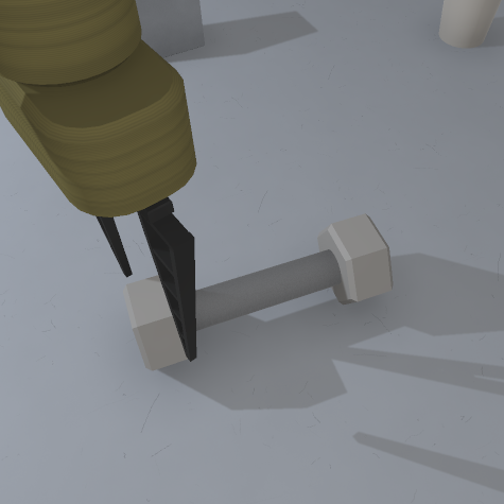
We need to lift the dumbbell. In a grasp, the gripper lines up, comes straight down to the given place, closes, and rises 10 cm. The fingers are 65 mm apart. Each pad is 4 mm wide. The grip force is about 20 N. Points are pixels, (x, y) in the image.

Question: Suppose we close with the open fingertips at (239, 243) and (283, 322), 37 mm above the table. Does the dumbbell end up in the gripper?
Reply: No.
